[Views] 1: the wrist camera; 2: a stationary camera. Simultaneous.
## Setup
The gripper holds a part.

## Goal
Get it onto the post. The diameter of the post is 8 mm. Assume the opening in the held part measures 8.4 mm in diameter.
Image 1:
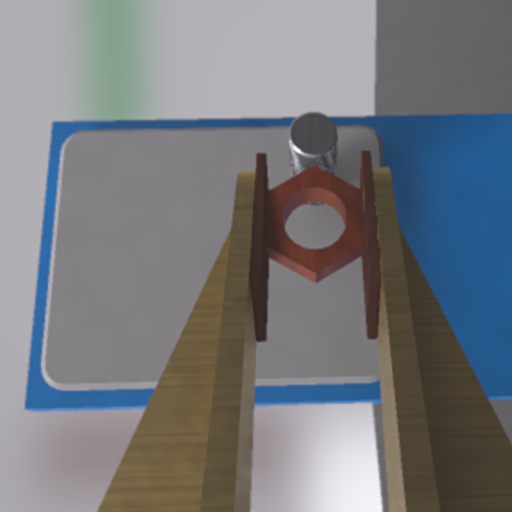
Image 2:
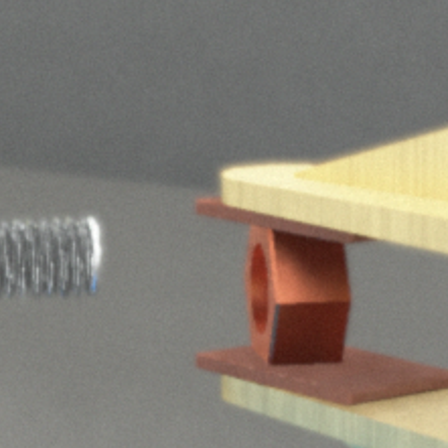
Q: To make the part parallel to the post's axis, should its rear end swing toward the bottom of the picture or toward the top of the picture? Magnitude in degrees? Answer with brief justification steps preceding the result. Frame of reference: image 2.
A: Leading end at [259, 288]
10 mm back along its center line: [367, 285]
If it were straight, that would be at [367, 285]
The difference has a component of 0.1 px toward the top of the picture
At about 10.92 px/mm, that's 0.1 / 10.92 = 0.0 mm
Its rear end leans asin(0.0 / 10) = 0° that way
Final answer: 0°
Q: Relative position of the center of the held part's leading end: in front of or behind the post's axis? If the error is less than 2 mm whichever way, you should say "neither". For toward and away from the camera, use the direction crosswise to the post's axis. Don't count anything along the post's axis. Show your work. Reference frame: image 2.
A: Image 2: leading end at [259, 288], post at [94, 257]
Image 1: leading end at [315, 231], post at [313, 133]
Let g be the gap along the axis, d the offset away from image 2's camera, and s the offset downward in image 2
s ≈ 3.3 mm
In image 2 it looks 14.5 mm out along the axis: 0.99 g - 0.14 d = 14.5
In image 1 it looks -13.6 mm out along the axis: 0.36 g + 0.92 d - 0.16 s = -13.6
Solving: g = 12.0 mm, d = -18.9 mm
Final answer: in front
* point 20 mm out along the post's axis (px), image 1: [312, 81]
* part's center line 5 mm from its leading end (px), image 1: [314, 221]
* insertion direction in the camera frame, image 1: [-0.02, 0.37, 0.93]
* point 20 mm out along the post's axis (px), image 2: [301, 252]
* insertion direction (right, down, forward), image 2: [-0.94, 0.04, -0.33]
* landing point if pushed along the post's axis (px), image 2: [126, 292]
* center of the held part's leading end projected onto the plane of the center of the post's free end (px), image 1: [315, 251]
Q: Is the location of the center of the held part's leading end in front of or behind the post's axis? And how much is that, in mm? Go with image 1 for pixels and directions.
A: 19.2 mm in front
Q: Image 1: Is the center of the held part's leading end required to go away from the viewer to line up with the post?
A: yes
